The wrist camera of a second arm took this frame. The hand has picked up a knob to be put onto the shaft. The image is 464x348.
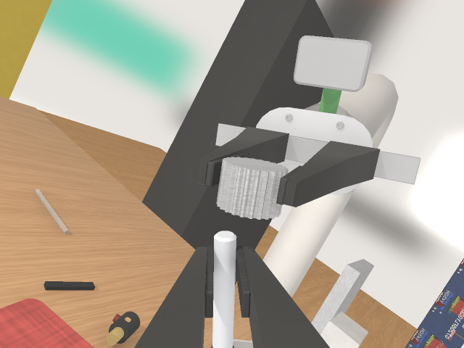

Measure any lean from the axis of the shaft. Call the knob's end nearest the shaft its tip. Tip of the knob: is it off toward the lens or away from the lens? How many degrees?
Toward the lens, 3°
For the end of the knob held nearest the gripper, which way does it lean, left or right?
right
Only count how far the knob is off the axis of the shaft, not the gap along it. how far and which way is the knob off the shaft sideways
8 mm right
